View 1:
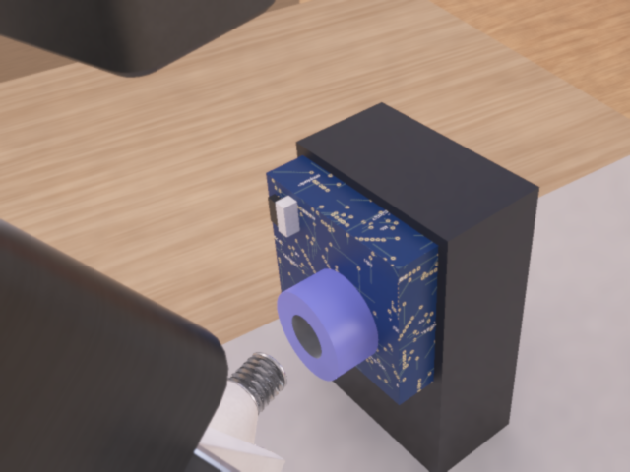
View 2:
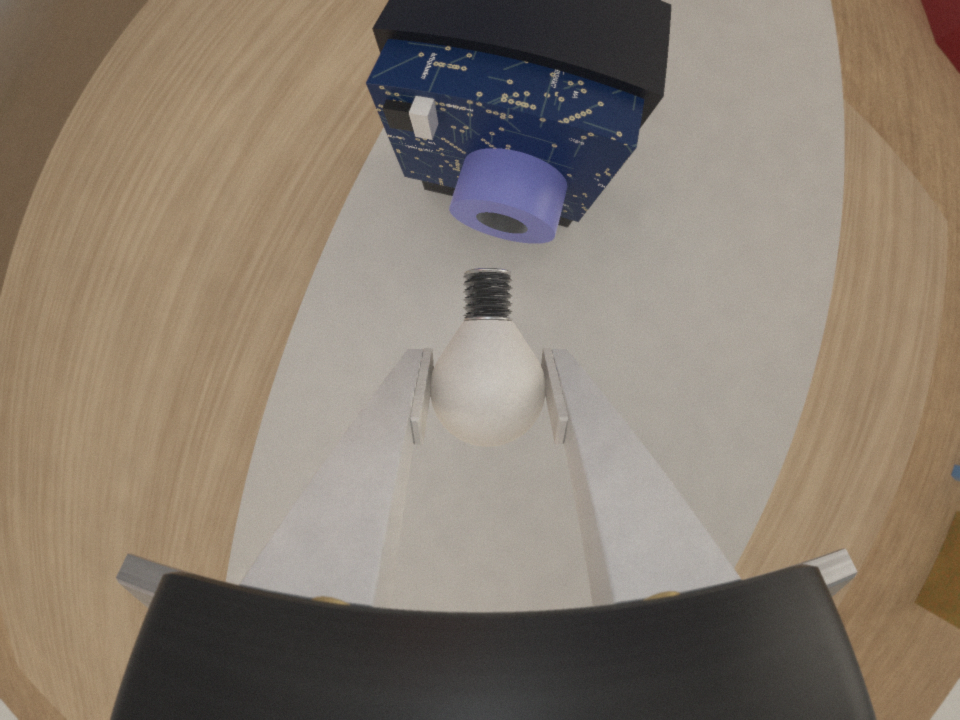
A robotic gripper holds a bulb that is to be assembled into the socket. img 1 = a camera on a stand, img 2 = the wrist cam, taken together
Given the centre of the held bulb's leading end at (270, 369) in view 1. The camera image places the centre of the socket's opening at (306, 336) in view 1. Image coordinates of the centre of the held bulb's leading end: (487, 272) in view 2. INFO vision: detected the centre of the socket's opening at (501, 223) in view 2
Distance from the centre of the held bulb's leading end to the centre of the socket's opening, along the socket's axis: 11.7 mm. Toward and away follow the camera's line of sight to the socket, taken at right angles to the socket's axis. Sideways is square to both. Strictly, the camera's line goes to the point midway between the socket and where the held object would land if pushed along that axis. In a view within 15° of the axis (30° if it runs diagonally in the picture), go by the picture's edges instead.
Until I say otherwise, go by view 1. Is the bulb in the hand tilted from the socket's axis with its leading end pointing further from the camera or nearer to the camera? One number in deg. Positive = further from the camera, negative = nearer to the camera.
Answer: 10

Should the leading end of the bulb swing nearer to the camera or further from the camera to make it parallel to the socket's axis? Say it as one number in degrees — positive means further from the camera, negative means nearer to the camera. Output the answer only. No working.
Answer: -10

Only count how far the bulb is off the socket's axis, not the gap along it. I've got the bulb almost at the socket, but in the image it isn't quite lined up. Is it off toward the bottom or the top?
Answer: bottom

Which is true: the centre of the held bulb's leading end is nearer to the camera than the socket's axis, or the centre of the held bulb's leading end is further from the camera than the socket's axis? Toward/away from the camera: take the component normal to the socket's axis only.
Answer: Further

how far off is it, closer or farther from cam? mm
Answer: farther, 3.1 mm

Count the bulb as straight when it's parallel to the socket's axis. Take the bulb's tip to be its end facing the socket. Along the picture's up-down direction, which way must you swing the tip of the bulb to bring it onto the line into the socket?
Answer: Downward
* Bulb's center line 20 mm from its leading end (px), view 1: (216, 422)
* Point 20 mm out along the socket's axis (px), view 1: (241, 376)
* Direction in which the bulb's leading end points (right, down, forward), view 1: [0.60, -0.53, 0.61]
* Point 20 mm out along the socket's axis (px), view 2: (479, 303)
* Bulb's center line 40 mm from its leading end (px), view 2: (487, 439)
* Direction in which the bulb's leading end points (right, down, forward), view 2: [0.00, -1.00, -0.01]
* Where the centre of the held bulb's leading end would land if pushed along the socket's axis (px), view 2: (500, 227)
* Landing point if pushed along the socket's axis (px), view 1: (307, 346)
